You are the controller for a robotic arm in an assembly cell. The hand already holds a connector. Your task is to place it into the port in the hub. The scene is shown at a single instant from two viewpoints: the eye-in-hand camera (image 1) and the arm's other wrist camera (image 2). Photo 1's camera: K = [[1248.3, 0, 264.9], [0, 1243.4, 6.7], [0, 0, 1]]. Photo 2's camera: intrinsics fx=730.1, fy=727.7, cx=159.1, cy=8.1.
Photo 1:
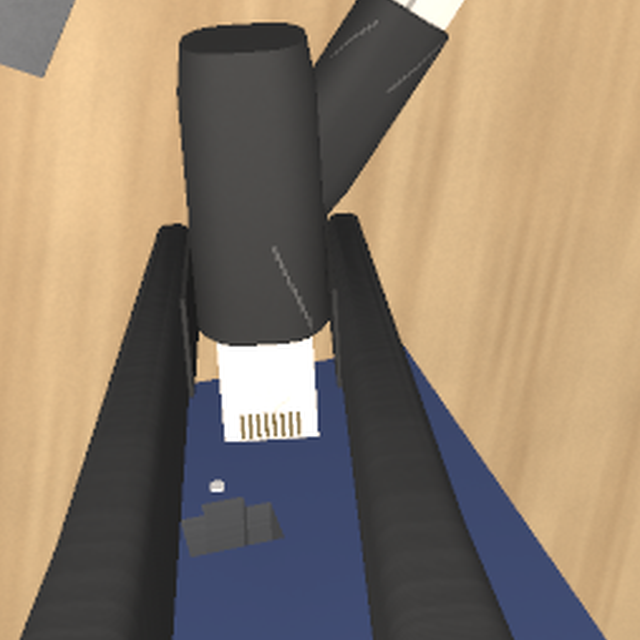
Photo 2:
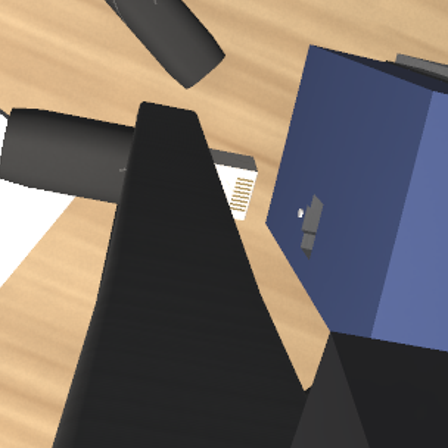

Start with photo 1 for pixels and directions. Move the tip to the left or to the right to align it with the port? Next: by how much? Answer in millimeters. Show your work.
Tip at [271, 424], port at [231, 528]
Gap along the axis ≈ 15.5 mm
Pushed straight in, it lands at [275, 527]
Its miss has a component of 44.0 px to the right
Scale that way ≈ 7.67 px/mm
Offset = 44.0 / 7.67 = 5.7 mm
Answer: left, 5.7 mm
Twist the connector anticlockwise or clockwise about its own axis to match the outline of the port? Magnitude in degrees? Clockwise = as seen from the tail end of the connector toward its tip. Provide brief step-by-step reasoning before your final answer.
Across its tip, its midline runs from [225, 427] to [317, 421]
Matched to the port, that would run from [227, 434] to [315, 415]
So it's rolled about 14° clockwise
Answer: anticlockwise, 14 degrees
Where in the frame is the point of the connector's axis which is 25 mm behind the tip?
[258, 247]
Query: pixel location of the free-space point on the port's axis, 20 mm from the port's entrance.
[224, 395]
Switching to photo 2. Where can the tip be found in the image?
[249, 188]
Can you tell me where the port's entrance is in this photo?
[311, 226]
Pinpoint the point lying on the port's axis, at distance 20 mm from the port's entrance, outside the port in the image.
[221, 207]
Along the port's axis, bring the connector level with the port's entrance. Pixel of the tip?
[319, 203]
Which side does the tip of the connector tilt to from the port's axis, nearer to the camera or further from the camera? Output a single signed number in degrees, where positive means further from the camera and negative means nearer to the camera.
0
